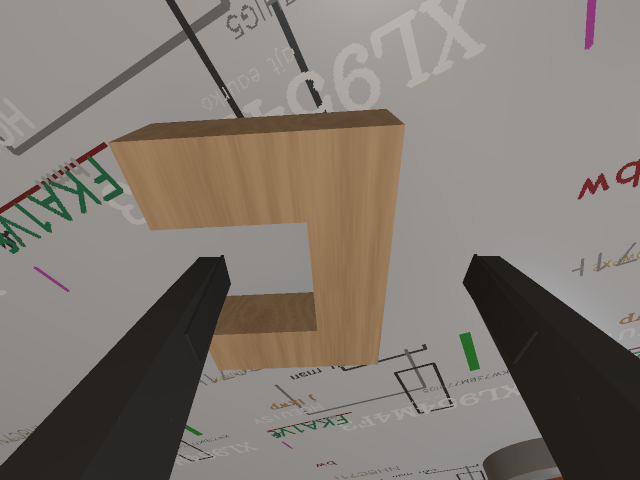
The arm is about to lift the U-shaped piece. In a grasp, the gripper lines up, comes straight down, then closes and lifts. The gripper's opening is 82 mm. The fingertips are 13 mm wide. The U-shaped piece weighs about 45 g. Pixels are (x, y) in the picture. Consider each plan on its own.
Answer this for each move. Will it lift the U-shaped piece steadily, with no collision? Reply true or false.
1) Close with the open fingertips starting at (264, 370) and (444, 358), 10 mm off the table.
false
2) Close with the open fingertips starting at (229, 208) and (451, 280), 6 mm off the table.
false
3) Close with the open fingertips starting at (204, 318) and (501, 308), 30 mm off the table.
false
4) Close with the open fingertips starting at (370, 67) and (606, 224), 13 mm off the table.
false
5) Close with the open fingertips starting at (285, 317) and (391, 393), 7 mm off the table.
false
